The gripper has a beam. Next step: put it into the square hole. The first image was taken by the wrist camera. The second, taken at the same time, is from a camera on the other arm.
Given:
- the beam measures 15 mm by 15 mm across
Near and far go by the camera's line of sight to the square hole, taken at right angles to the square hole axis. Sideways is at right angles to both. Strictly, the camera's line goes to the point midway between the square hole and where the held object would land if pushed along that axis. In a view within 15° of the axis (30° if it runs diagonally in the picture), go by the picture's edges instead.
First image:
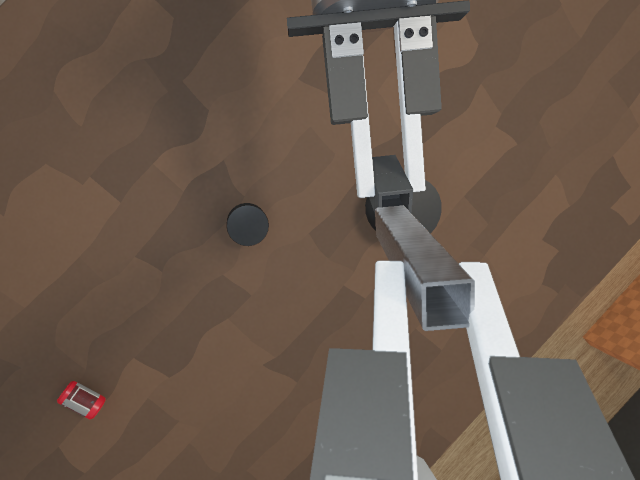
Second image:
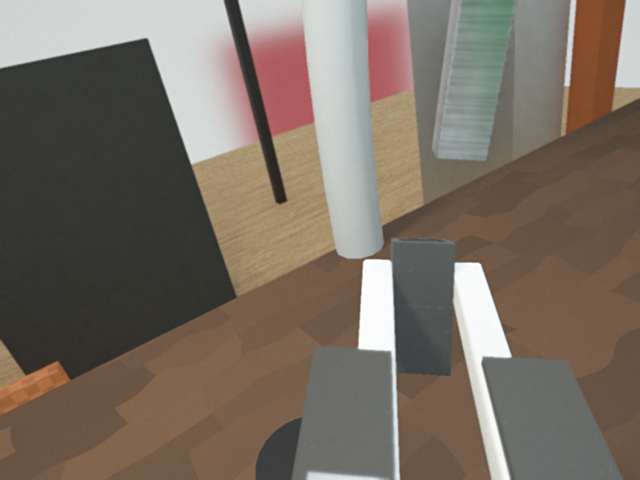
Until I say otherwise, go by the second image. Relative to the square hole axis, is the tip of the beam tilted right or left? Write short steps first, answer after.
Tip at (458, 153)
30 mm back along its center line: (474, 49)
If it were straight, that would be at (462, 56)
The difference has a component of 10.8 px right
At about 3.54 px/mm, that's 10.8 / 3.54 = 3.1 mm
Its back end leans asin(3.1 / 30) = 6° that way, so its tip points left
Answer: left
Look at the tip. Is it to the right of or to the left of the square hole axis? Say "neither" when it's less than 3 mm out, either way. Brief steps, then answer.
Tip at (458, 153), square hole at (421, 240)
Gap along the axis ≈ 28.1 mm
Pushed straight in, it lands at (454, 242)
Its miss has a component of 33.7 px right
Scale that way ≈ 3.12 px/mm
Offset = 33.7 / 3.12 = 10.8 mm
Answer: right
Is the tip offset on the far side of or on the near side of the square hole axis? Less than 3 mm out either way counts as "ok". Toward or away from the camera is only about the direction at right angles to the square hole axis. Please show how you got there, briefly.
The second image: tip at (458, 153), square hole at (421, 240)
The first image: tip at (390, 221), square hole at (395, 206)
Let g be the gap along the axis, d the offset away from the second image's camera, and s the offset to the right in the second image
s ≈ 10.8 mm
In the second image it looks 27.5 mm out along the axis: 1.0 g + 0.05 d = 27.5
In the first image it looks 5.9 mm out along the axis: 0.59 g + 0.71 d - 0.4 s = 5.9
Solving: g = 27.9 mm, d = -8.8 mm
Answer: near side
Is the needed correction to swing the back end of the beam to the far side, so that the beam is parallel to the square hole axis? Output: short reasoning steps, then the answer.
If it were straight, the beam would be seen about 98° from end-on
It's seen about 78° from end-on
Its back end leans 98 - 78 = 20° to the near side, so its tip points to the far side
Answer: yes
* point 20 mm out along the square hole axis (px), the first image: (404, 226)
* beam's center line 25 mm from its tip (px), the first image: (400, 235)
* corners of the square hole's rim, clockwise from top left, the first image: (382, 196), (409, 193), (407, 215), (381, 218)
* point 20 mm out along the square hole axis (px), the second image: (423, 181)
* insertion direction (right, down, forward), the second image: [-0.02, 1.00, 0.06]
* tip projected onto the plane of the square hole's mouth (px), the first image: (379, 192)
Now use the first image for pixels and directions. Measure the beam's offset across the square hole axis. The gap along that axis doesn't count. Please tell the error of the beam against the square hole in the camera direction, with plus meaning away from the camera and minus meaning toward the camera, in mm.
-12.8 mm
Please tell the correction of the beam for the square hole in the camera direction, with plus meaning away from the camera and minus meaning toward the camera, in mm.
+12.8 mm
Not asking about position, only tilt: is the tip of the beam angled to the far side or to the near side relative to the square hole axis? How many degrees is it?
20° to the far side
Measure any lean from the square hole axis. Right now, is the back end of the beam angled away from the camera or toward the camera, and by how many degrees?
Toward the camera, 20 degrees
